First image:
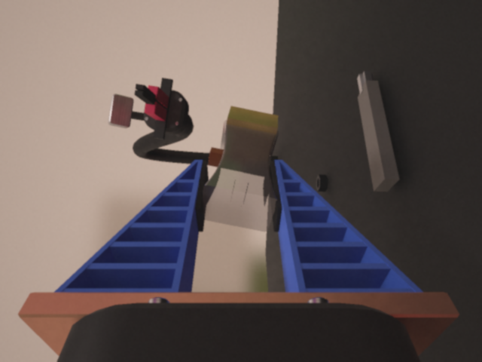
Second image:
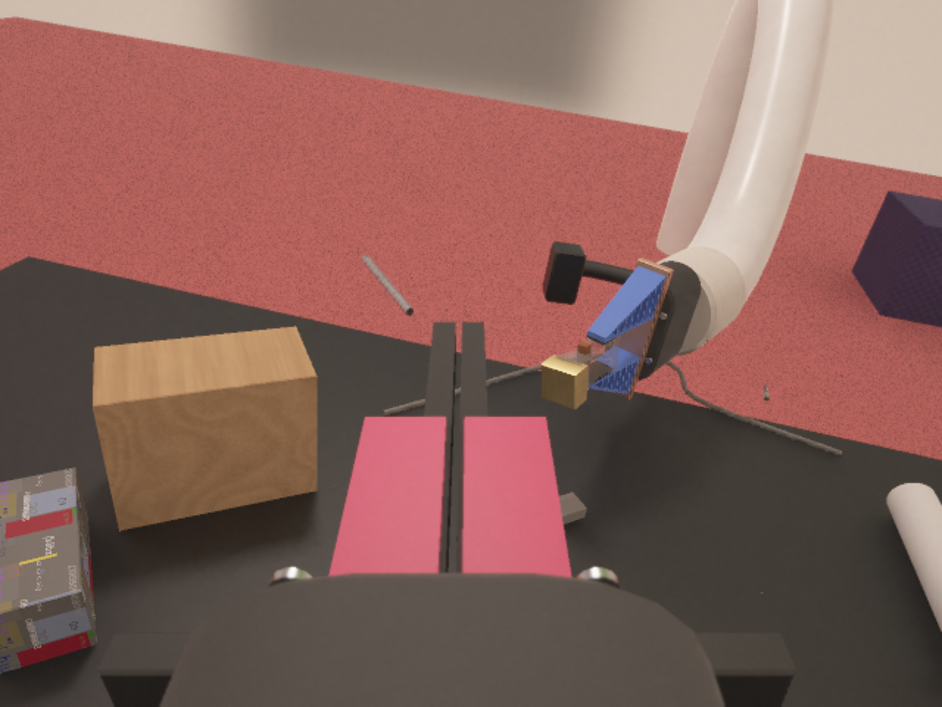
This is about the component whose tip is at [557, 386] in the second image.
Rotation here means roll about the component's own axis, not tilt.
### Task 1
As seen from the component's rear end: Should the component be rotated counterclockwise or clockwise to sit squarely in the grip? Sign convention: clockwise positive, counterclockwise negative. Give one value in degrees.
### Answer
-9

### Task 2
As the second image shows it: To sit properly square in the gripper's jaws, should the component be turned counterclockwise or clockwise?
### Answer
Clockwise

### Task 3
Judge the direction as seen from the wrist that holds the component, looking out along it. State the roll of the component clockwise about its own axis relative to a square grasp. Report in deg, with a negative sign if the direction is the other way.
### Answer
9

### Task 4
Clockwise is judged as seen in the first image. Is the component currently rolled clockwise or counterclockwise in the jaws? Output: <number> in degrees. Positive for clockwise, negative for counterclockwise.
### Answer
9
